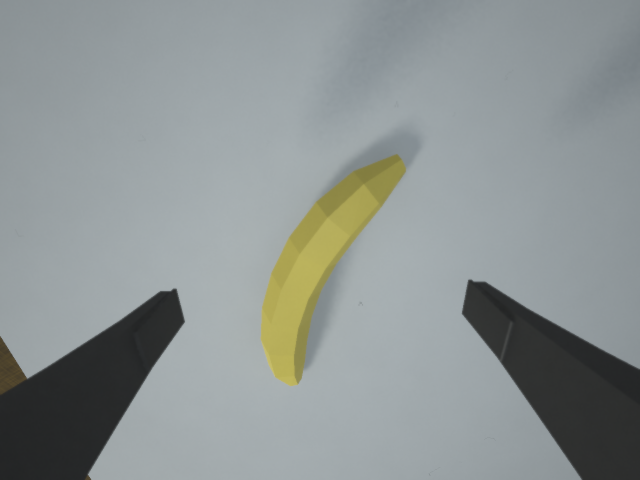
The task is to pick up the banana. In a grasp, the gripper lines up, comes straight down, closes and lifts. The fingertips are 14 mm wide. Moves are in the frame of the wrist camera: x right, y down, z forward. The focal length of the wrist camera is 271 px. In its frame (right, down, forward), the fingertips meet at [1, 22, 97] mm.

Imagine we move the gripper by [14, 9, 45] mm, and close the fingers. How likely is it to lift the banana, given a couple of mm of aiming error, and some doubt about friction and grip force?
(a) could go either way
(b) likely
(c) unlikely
a

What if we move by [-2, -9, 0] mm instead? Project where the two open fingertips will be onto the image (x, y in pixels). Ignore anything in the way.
[175, 281] and [458, 272]

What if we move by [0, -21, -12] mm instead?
[161, 247] and [485, 237]

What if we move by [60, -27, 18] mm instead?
[343, 231] and [582, 224]

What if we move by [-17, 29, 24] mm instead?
[170, 357] and [396, 351]

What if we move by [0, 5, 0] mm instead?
[181, 319] and [464, 311]

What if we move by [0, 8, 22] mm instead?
[207, 311] and [437, 305]
